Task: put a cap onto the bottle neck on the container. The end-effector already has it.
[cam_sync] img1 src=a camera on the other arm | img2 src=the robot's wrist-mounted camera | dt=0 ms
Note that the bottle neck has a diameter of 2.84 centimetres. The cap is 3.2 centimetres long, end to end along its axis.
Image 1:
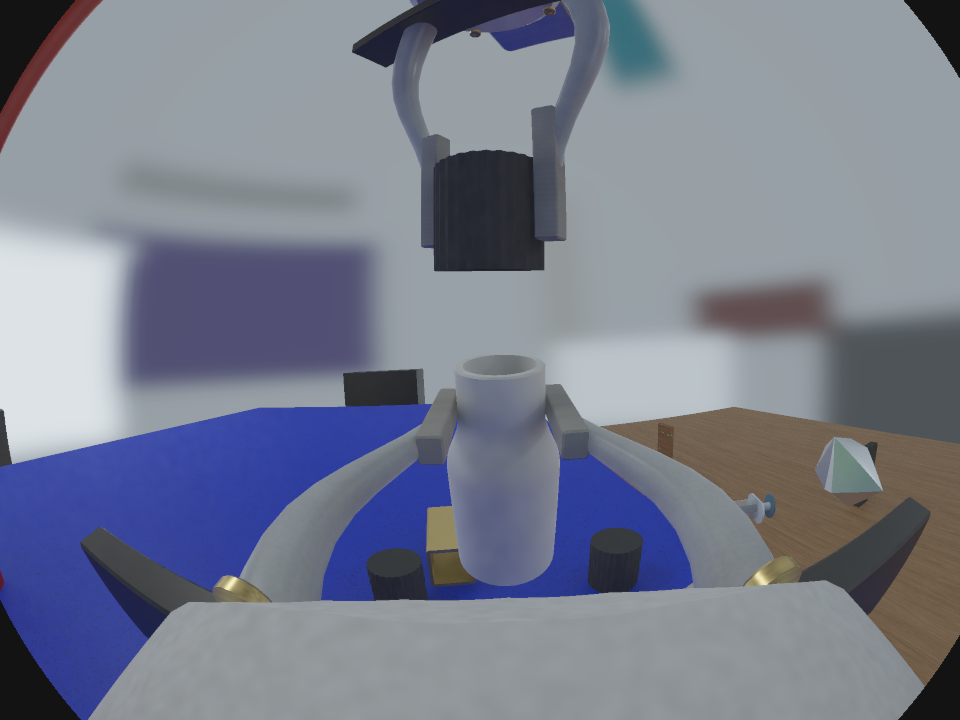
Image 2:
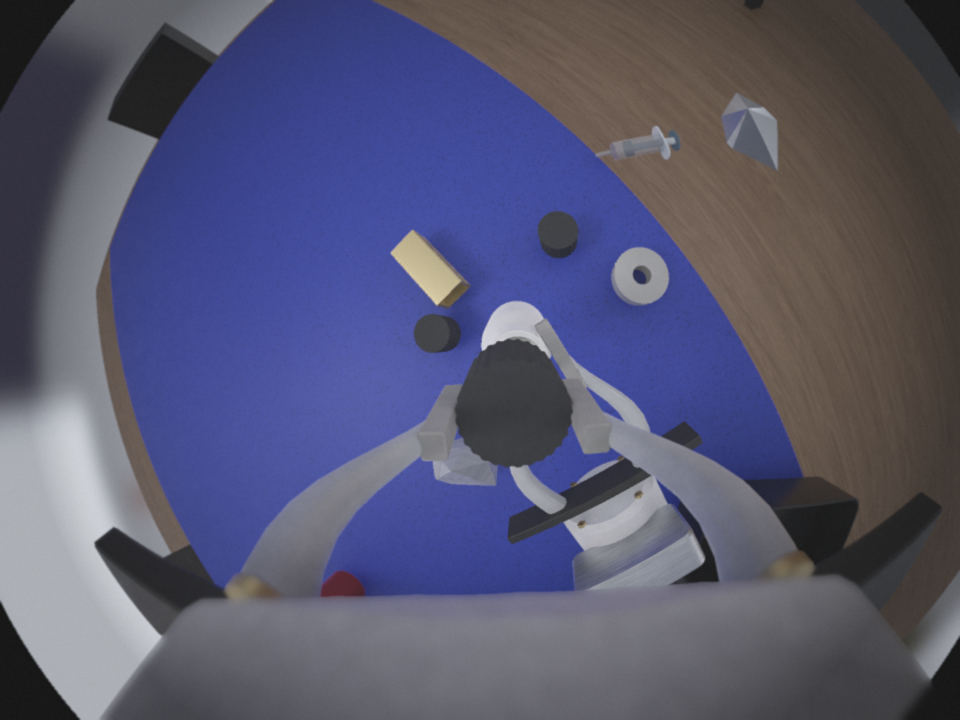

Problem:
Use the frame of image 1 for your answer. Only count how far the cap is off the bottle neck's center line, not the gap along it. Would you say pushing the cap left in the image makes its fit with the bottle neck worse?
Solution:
Yes
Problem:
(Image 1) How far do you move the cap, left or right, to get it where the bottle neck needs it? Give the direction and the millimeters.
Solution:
1.9 mm right
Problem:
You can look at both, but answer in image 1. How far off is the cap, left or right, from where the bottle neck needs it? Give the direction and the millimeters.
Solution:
1.9 mm left
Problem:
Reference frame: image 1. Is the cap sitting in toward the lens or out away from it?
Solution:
out
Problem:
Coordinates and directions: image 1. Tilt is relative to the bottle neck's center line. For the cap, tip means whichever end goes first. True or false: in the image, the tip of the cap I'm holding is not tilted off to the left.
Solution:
False
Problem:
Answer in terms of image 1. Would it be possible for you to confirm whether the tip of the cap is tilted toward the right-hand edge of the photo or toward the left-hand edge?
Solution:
It is tilted toward the left-hand edge.
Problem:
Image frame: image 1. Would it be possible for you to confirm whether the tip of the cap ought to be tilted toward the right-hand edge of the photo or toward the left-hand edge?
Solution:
It ought to be tilted toward the right-hand edge.
